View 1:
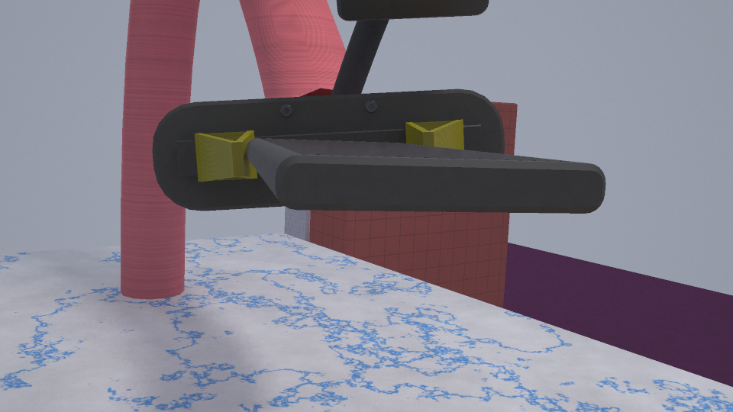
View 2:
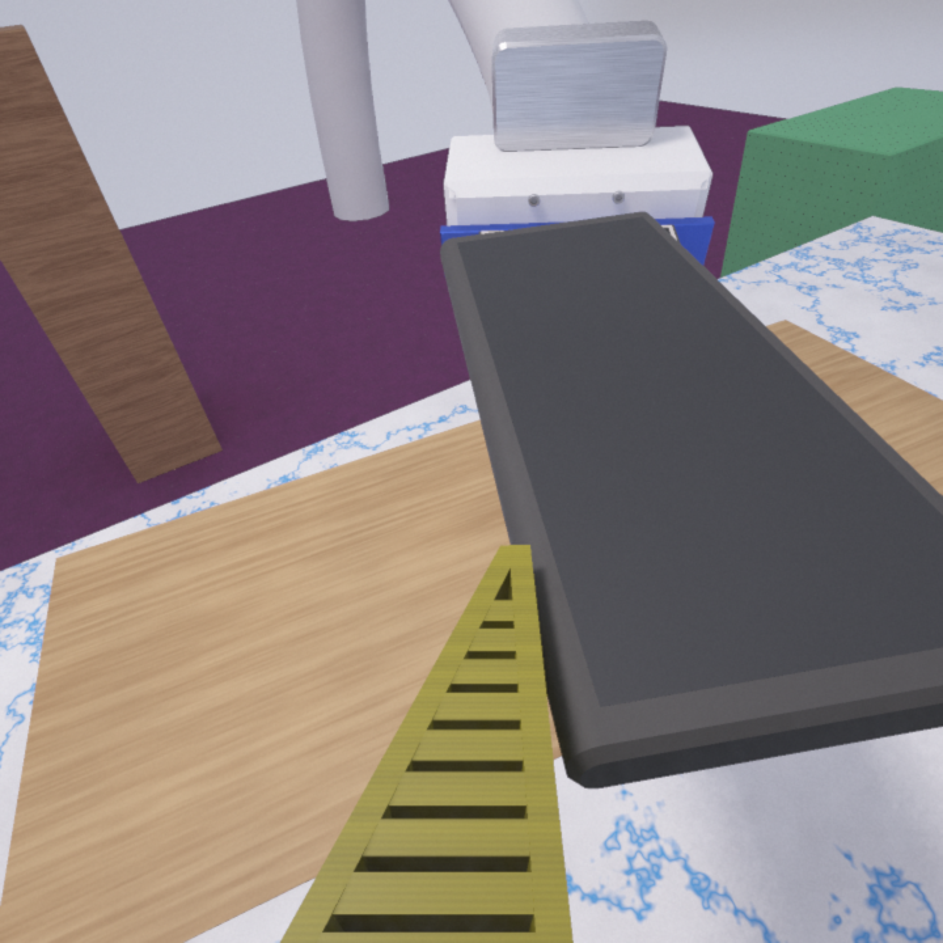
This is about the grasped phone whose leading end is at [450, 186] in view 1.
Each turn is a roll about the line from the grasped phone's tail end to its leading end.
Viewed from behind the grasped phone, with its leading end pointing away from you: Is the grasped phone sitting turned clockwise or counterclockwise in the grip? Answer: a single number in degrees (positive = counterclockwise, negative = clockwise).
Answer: 5
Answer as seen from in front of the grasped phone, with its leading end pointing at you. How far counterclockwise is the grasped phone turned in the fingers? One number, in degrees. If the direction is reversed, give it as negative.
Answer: -5
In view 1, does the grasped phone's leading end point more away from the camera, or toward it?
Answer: toward
